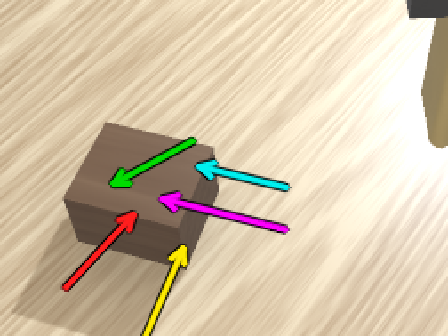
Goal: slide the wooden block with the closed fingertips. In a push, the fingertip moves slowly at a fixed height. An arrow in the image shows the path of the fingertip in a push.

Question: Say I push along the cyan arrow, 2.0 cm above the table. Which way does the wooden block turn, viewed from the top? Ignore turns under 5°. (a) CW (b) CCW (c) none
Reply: b
